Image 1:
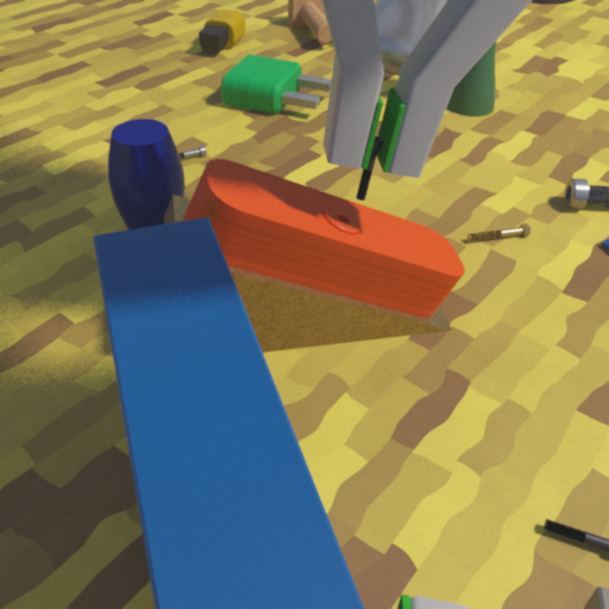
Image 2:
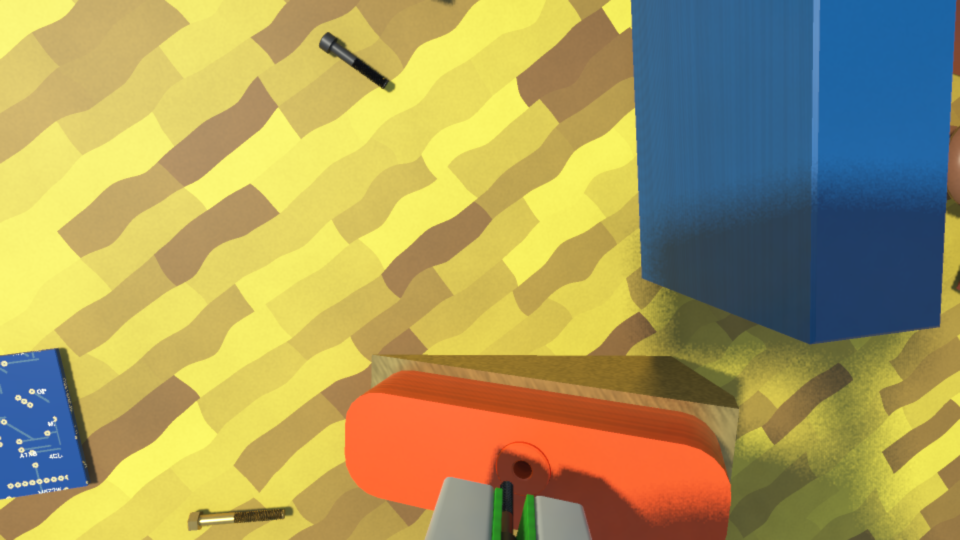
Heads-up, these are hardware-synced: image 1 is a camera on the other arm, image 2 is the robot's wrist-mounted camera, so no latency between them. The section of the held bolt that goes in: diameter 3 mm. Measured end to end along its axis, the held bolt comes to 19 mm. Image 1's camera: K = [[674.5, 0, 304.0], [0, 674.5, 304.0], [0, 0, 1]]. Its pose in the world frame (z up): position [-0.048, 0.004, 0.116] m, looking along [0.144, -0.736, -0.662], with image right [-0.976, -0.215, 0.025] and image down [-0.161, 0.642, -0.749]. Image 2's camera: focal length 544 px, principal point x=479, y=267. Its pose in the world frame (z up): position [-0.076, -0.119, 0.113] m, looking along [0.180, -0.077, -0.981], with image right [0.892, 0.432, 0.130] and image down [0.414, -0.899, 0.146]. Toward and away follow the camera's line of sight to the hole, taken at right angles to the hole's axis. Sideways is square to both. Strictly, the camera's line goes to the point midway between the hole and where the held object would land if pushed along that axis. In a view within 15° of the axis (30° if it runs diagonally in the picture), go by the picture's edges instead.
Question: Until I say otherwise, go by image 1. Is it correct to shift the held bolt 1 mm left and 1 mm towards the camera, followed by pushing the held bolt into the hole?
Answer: No. Tilt the held bolt's tail end 16 deg right, pivoting on its tip. Then make that move, and slide it straight in.
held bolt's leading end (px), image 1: x=360, y=198
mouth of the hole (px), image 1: x=343, y=218
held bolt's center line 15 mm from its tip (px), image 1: x=372, y=150
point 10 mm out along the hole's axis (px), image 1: x=359, y=191
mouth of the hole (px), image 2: x=522, y=470
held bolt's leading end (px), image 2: x=506, y=486
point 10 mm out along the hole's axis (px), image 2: x=511, y=493
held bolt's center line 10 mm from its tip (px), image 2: x=505, y=519
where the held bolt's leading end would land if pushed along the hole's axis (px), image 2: x=515, y=468
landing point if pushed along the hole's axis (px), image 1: x=347, y=220
